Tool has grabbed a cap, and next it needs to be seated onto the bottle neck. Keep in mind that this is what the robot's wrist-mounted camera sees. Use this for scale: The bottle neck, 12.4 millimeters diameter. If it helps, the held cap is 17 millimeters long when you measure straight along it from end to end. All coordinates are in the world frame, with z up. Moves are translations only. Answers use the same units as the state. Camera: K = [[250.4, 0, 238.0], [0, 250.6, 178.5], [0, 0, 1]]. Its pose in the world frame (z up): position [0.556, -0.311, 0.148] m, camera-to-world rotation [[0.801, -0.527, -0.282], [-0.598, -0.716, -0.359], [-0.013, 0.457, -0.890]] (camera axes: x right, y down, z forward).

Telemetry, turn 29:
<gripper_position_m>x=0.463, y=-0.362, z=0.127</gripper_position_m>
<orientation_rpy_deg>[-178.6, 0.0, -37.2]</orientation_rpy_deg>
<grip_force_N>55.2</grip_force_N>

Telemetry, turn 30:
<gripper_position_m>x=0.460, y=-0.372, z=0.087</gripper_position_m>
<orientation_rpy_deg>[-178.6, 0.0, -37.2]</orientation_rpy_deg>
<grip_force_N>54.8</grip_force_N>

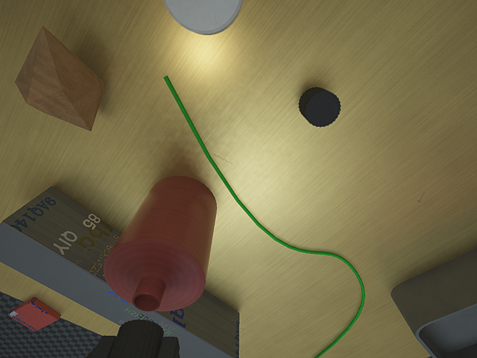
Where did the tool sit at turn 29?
x=0.463, y=-0.362, z=0.127

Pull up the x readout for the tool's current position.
0.460 m
